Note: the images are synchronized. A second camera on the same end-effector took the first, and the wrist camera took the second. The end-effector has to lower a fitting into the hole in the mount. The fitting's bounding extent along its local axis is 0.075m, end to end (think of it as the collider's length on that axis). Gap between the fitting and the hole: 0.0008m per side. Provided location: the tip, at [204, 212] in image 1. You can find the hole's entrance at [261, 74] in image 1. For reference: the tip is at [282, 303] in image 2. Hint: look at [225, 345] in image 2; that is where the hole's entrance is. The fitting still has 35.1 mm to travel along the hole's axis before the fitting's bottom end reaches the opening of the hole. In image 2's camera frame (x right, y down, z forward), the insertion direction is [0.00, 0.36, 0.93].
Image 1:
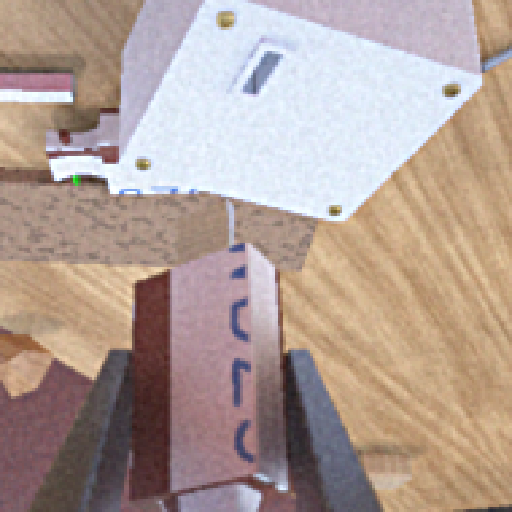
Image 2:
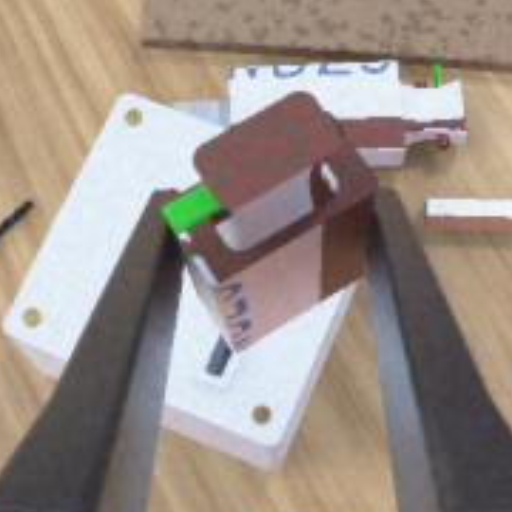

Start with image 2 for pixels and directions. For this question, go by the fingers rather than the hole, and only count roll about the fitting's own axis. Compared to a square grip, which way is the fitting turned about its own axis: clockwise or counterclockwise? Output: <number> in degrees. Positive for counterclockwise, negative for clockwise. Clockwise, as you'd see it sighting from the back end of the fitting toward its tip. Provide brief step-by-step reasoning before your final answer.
Across its tip, its midline runs from [254, 320] to [309, 287]
Square in the fingers, that would run from [250, 303] to [314, 303]
So it's rolled about 32° counterclockwise
=> 32
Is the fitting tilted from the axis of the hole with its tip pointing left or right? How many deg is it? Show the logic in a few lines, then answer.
Tip at [282, 303]
50 mm back along its center line: [273, 216]
If it were straight, that would be at [281, 196]
The difference has a component of 7.8 px left
At about 7.35 px/mm, that's 7.8 / 7.35 = 1.1 mm
Its back end leans asin(1.1 / 50) = 1° that way, so its tip points right
=> 1° right
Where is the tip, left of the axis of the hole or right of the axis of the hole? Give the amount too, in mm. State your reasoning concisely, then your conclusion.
Tip at [282, 303], hole at [225, 345]
Gap along the axis ≈ 35.1 mm
Pushed straight in, it lands at [282, 352]
Its miss has a component of 57.2 px right
Scale that way ≈ 4.78 px/mm
Offset = 57.2 / 4.78 = 12.0 mm
=> 12.0 mm right
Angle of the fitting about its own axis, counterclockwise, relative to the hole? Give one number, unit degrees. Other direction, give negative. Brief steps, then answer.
Across its tip, its midline runs from [254, 320] to [309, 287]
Matched to the hole, that would run from [269, 332] to [294, 275]
So it's rolled about 36° clockwise
=> -36
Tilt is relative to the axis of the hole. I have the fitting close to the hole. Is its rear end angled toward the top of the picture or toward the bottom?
Bottom
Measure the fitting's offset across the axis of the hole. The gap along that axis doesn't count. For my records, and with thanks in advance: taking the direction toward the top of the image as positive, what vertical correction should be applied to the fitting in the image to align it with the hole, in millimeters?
+1.6 mm
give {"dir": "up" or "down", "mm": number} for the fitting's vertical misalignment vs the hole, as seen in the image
{"dir": "down", "mm": 1.6}
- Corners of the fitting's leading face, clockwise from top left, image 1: [177, 219], [226, 199], [232, 205], [183, 224]
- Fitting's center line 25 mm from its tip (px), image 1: [206, 323]
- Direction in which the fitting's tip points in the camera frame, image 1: [-0.02, -0.90, 0.43]
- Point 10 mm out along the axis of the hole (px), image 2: [222, 332]
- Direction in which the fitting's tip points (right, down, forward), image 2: [0.02, 0.31, 0.95]
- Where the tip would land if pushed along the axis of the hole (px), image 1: [204, 69]
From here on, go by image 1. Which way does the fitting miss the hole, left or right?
left
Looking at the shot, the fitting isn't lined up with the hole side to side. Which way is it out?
Left
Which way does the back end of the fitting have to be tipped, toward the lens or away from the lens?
Away from the lens
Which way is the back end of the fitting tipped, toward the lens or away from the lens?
Toward the lens
